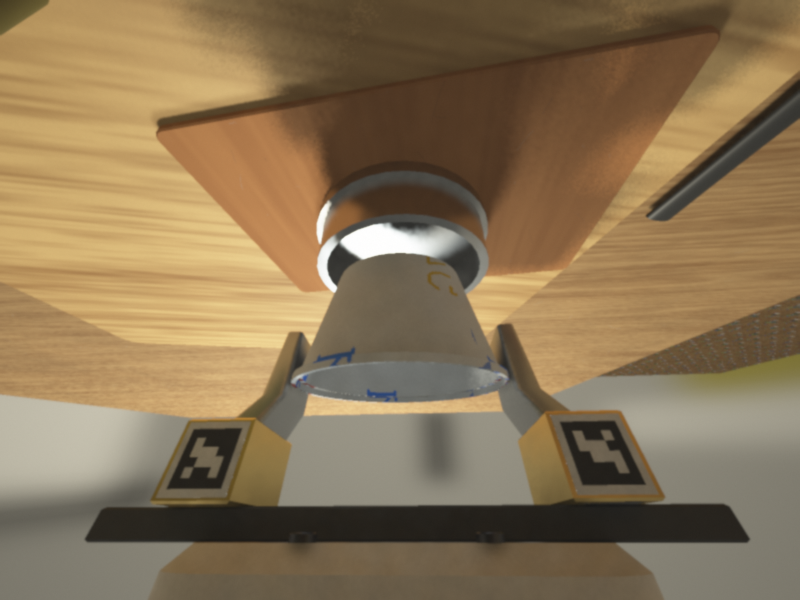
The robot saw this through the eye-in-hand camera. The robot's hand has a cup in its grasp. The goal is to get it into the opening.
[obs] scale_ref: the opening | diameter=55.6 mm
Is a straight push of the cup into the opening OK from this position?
Yes. It's lined up and straight, so push it straight in.
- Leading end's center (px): [399, 288]
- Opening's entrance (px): [403, 275]
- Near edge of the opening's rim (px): [402, 222]
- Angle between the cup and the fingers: 13°
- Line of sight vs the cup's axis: 60°
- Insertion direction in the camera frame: [-0.01, -0.88, 0.47]
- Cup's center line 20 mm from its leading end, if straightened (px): [400, 340]
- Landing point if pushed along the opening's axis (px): [399, 275]
